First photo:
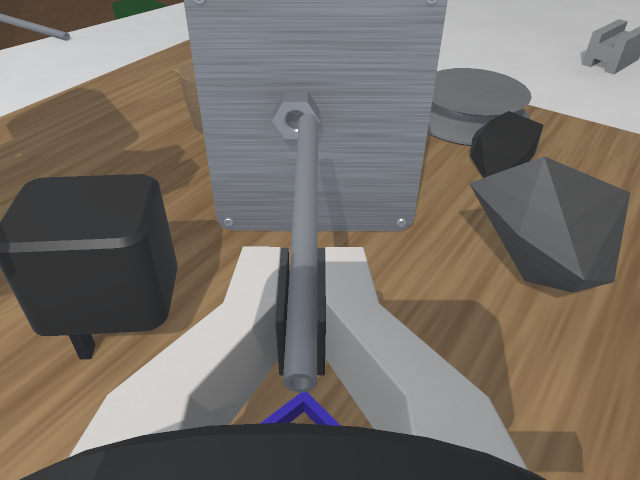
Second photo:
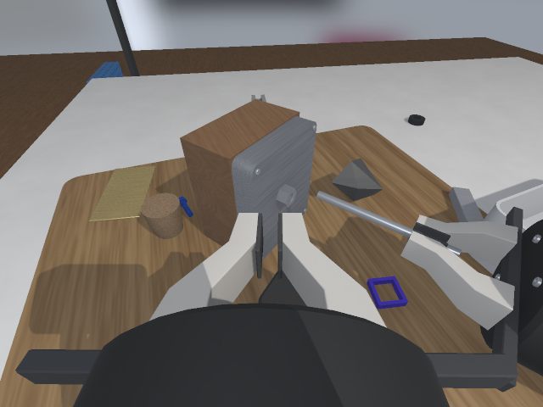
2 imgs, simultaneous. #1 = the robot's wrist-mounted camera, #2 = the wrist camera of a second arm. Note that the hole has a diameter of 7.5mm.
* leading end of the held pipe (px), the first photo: [308, 122]
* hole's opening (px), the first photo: [295, 120]
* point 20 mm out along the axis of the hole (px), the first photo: [293, 149]
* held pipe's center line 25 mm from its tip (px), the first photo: [306, 164]
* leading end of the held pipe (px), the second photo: [318, 194]
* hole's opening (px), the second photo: [291, 198]
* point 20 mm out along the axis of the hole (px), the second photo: [312, 207]
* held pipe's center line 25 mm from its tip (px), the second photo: [348, 207]
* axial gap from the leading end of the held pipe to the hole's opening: 21 mm
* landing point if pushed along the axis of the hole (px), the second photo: [295, 184]
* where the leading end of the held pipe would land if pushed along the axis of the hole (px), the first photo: [309, 93]
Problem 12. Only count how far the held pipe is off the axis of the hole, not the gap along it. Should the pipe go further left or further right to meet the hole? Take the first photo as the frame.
left
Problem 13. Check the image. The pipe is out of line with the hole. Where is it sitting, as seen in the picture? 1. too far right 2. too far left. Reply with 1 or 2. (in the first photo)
1
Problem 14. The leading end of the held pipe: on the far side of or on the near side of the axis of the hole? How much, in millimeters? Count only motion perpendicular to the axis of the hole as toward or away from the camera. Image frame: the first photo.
near side, 11 mm
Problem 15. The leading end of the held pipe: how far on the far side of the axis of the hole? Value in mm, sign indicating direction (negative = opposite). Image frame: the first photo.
-11
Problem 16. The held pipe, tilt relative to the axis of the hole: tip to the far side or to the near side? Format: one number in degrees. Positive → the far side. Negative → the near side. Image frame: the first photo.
0
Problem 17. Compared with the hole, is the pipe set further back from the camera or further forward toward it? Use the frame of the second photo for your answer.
Further forward
